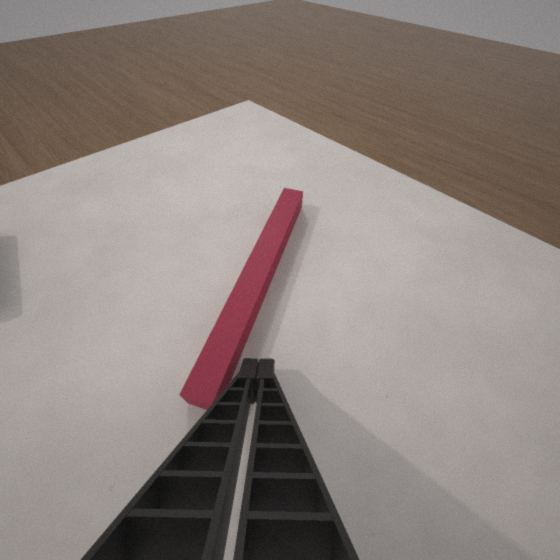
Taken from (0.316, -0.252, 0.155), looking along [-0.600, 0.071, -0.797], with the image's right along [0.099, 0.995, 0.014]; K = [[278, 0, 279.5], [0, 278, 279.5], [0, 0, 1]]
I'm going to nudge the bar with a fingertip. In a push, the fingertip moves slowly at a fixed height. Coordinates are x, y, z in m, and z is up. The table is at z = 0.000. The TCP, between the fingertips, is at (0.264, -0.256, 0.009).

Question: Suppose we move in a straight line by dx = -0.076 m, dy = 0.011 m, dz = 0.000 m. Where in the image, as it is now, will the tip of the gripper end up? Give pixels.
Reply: (269, 260)

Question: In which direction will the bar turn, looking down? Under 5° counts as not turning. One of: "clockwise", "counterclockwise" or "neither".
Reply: neither
